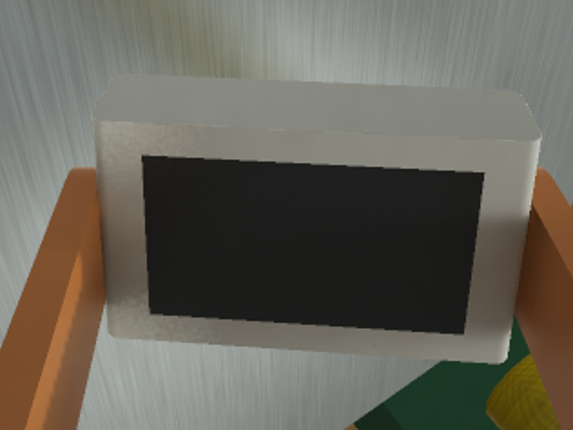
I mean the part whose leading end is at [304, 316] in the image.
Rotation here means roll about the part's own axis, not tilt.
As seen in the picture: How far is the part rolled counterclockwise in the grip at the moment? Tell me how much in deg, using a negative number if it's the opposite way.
-5

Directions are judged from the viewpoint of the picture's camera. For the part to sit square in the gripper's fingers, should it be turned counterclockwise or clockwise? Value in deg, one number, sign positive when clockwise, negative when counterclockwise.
-5

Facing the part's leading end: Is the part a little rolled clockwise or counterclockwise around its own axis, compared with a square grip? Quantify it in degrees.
counterclockwise, 5°
